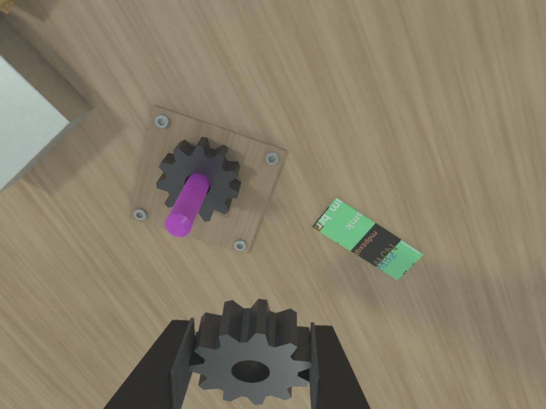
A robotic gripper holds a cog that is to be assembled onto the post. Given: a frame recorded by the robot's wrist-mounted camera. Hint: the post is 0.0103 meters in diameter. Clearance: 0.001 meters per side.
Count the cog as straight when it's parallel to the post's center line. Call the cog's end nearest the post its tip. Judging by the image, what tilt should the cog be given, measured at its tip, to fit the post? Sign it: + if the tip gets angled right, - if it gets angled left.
3°
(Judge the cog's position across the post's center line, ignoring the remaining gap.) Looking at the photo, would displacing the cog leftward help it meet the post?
Yes
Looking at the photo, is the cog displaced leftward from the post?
No
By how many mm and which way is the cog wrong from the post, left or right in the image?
36 mm right
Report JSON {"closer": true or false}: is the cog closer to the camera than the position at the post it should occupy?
{"closer": false}
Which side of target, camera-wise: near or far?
Far.
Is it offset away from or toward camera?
Away
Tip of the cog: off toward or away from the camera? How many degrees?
Toward, 9°
